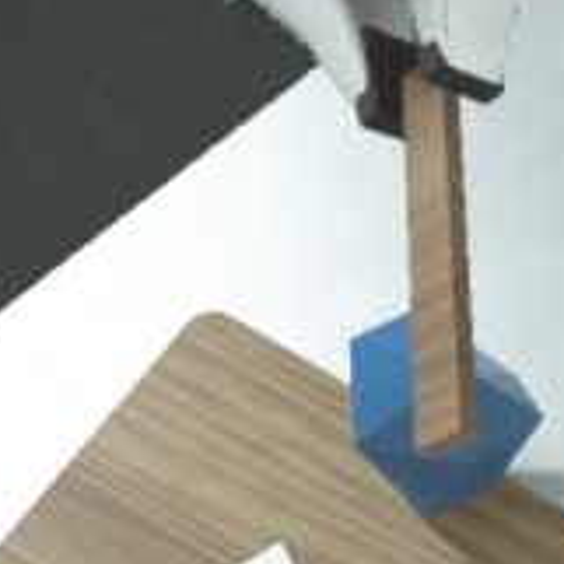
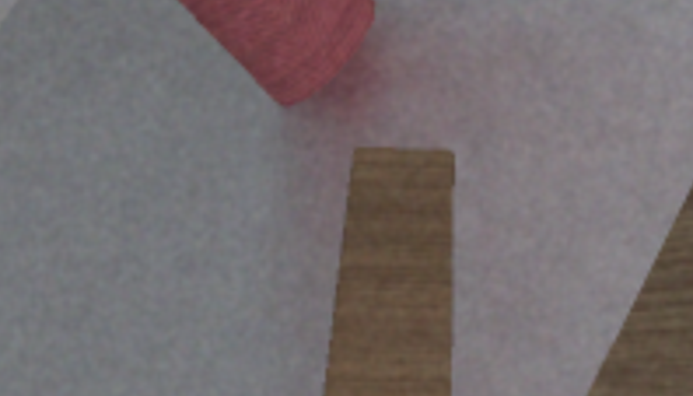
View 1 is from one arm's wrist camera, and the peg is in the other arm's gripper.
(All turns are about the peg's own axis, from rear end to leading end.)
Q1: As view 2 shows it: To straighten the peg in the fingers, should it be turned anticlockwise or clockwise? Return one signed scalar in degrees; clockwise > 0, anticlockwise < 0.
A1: 0
